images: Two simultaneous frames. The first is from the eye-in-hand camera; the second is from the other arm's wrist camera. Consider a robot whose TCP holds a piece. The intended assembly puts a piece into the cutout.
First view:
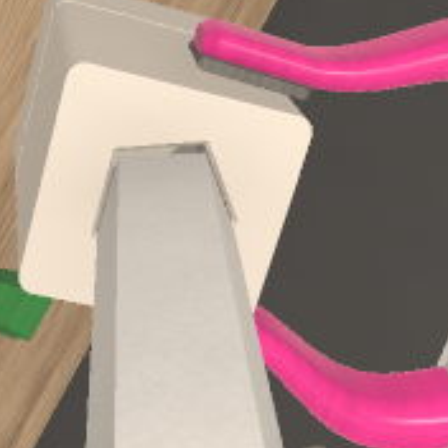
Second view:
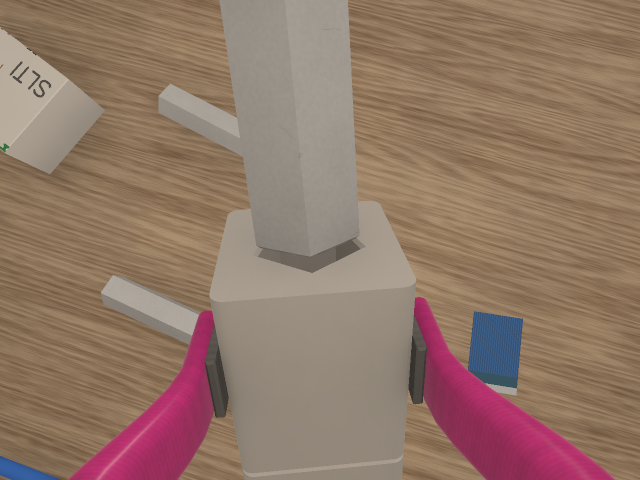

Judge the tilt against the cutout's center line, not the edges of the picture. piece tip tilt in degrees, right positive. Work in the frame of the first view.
5
